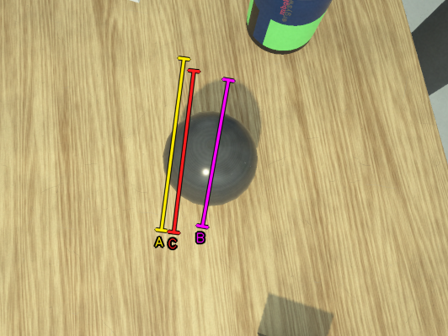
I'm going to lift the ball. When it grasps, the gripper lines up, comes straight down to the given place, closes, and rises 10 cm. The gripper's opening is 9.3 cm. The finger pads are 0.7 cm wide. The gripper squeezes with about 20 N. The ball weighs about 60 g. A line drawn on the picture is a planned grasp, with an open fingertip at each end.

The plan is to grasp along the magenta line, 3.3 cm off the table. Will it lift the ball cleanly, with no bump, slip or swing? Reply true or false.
true
